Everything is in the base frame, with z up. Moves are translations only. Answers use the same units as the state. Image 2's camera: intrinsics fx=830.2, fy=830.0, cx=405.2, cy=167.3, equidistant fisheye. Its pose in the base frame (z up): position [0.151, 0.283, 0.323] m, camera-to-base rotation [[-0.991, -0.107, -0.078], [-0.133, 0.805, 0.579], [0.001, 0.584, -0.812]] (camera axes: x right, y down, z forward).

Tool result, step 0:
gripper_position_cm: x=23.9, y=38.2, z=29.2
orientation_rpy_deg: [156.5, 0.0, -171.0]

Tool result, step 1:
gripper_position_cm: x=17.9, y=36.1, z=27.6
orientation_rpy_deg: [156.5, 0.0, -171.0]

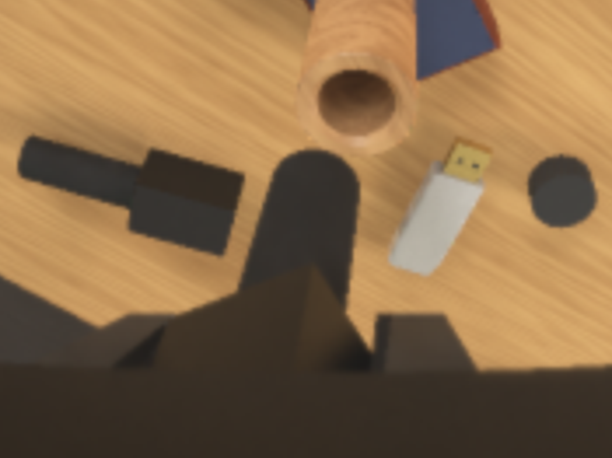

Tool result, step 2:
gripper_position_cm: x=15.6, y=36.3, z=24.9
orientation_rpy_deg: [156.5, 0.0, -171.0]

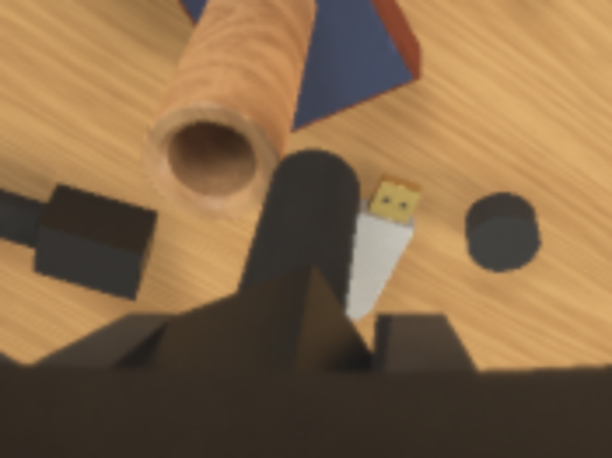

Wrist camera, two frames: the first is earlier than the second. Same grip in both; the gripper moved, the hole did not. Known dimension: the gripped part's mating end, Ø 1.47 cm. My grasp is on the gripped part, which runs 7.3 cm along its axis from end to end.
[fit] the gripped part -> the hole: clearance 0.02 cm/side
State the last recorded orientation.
[156.5, 0.0, -171.0]
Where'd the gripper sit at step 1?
x=17.9, y=36.1, z=27.6
